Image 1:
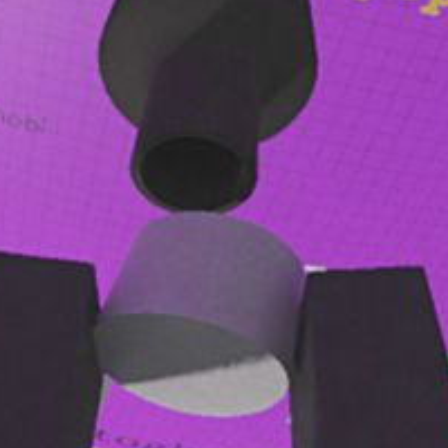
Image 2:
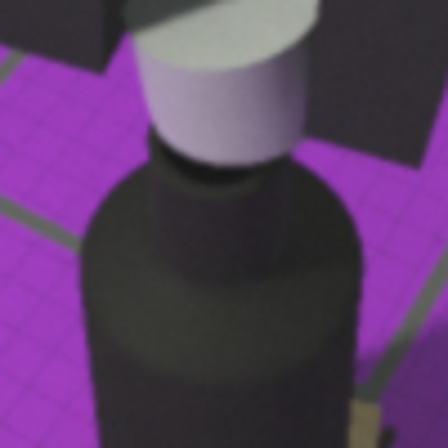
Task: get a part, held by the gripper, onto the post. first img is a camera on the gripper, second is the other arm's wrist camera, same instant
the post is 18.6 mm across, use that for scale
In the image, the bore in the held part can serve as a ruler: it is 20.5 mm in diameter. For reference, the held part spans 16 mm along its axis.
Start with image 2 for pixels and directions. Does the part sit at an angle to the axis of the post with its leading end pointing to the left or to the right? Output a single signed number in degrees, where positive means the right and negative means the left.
+8

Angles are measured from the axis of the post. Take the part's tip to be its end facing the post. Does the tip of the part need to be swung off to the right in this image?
No.

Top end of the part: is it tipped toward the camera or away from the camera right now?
away

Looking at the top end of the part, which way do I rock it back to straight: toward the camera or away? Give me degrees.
Toward the camera, 3°

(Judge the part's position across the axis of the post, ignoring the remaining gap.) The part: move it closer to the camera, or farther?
Farther

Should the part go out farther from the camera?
Yes

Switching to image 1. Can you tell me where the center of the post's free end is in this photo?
(193, 176)

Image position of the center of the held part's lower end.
(216, 270)

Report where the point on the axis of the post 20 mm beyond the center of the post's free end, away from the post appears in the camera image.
(178, 285)

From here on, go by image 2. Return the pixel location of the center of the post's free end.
(219, 135)

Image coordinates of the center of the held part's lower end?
(245, 88)

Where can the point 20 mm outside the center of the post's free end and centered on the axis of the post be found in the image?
(218, 32)

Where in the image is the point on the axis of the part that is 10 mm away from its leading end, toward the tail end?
(232, 30)

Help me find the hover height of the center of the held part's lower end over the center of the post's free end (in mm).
14.8

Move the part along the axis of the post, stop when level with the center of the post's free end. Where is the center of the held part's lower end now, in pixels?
(244, 163)

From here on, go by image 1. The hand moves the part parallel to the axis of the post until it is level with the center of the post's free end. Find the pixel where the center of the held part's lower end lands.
(223, 193)
